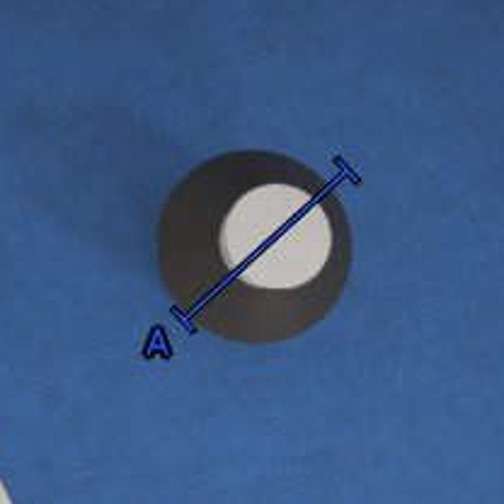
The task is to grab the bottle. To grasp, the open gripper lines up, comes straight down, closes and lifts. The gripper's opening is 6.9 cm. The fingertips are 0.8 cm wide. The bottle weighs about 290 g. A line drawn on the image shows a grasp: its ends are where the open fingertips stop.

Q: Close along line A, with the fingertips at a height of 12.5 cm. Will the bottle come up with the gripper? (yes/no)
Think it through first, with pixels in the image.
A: Open fingertips: (183, 320) and (347, 170)
Way in: clear.
The fingers overlap it by 2.1 cm from their tips.
Width at the pads: 2.7 cm
Once gripped, the pads press on it head-on.
Weight: about 290 g
Center of mass: (242, 251), 0.1 cm horizontally from the middle of where it's gripped
The pads can hold that.
Answer: yes
